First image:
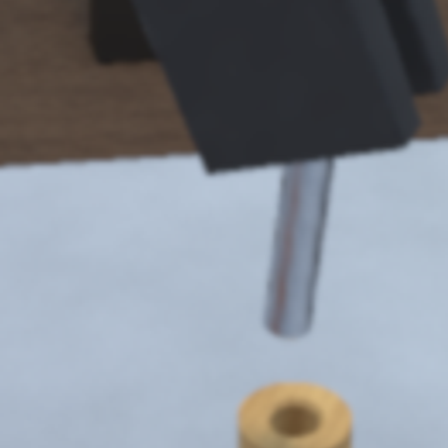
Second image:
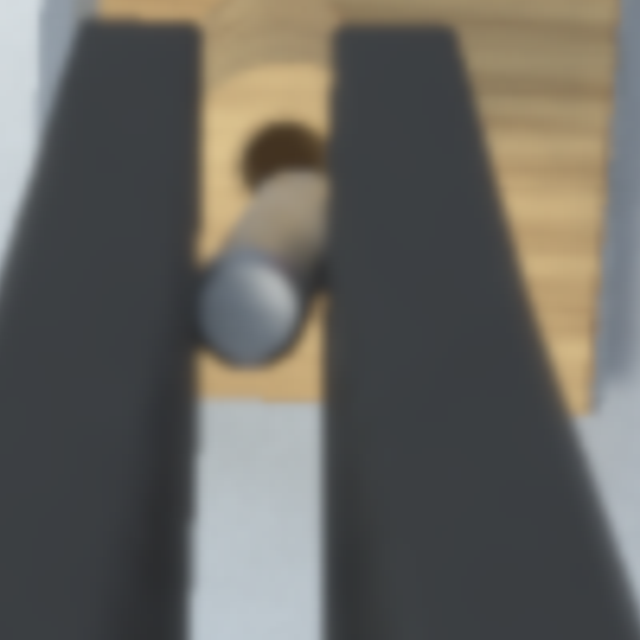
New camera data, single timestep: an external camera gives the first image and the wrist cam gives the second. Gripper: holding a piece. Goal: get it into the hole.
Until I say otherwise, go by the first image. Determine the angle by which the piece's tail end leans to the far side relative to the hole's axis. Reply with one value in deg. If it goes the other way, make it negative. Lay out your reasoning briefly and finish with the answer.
Leading end at [286, 329]
10 mm back along its center line: [297, 248]
If it were straight, that would be at [285, 249]
The difference has a component of 2.0 px to the far side
At about 5.47 px/mm, that's 2.0 / 5.47 = 0.4 mm
Its tail end leans asin(0.4 / 10) = 2° that way, so its leading end points to the near side
So: 2
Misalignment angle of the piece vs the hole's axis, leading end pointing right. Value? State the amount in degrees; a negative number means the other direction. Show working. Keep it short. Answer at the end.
Leading end at [286, 329]
10 mm back along its center line: [297, 248]
If it were straight, that would be at [285, 249]
The difference has a component of 11.6 px right
At about 9.63 px/mm, that's 11.6 / 9.63 = 1.2 mm
Its tail end leans asin(1.2 / 10) = 7° that way, so its leading end points left
So: -7
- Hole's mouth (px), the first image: [294, 417]
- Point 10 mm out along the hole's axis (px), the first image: [294, 340]
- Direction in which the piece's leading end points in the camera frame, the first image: [-0.09, 0.92, 0.39]
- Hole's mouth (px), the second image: [287, 168]
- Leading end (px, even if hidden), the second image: [299, 217]
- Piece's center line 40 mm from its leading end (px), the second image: [254, 298]
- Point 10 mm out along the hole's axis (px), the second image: [291, 199]
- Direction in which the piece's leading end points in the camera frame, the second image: [0.04, -0.08, 1.00]
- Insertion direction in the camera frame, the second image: [-0.03, -0.18, 0.98]
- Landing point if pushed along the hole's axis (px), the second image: [294, 181]
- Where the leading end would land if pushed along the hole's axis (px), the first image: [286, 417]
